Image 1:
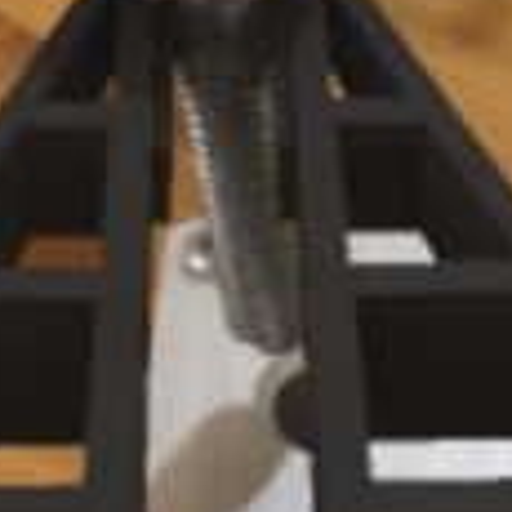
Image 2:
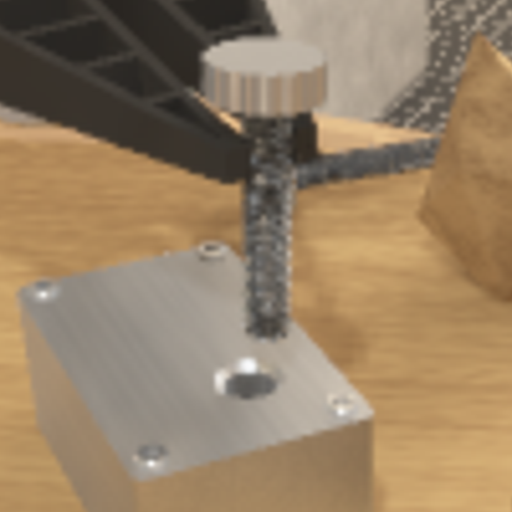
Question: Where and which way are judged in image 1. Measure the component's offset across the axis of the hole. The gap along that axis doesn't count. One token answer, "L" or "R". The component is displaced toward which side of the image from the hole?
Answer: L

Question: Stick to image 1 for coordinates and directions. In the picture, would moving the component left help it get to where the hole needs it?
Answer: No

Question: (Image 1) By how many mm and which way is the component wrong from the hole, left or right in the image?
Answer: 5 mm left

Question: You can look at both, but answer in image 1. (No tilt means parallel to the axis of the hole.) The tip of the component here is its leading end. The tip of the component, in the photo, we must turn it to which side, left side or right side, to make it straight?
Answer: left

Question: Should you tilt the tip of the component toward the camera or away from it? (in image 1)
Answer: toward
